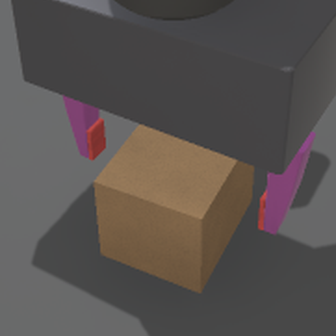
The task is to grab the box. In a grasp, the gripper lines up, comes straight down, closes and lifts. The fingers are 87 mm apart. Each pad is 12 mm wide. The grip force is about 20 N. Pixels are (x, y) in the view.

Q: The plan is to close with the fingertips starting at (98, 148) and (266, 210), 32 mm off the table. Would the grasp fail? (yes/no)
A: no
